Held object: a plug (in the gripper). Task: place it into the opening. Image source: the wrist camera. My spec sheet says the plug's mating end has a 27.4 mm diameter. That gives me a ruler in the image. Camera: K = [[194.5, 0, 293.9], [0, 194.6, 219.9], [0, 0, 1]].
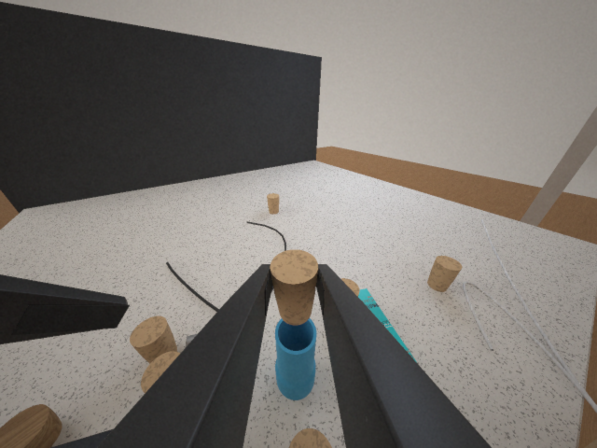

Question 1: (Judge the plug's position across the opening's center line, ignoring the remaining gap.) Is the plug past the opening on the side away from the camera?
Yes
